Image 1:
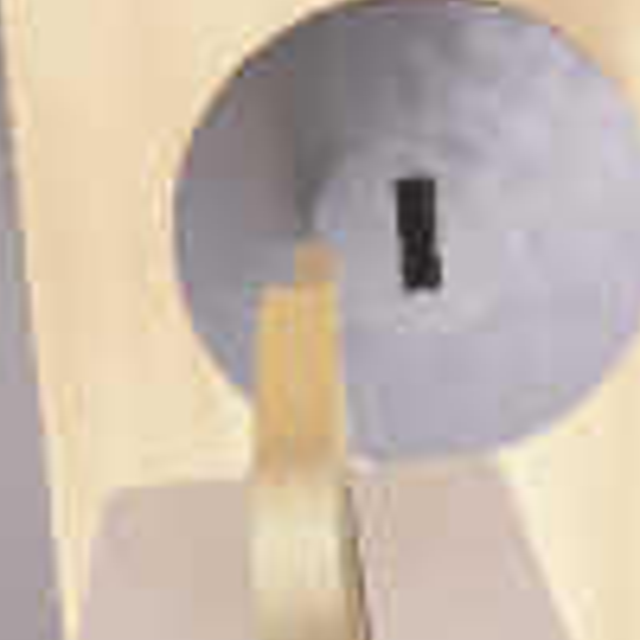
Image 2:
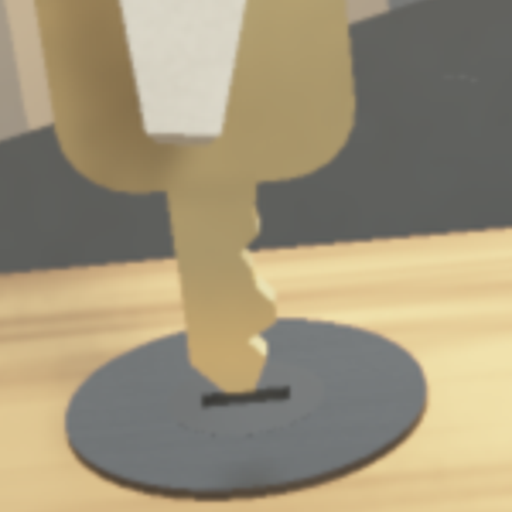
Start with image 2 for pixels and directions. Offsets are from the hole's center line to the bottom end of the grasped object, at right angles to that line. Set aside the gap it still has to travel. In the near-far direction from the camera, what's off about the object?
It's too near the camera.
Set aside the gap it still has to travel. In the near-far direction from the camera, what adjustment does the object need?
Move it farther from the camera.
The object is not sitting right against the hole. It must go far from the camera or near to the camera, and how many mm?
Far from the camera, by 6.4 mm.
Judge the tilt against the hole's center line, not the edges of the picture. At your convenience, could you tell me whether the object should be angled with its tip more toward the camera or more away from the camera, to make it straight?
Toward
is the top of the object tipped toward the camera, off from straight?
yes
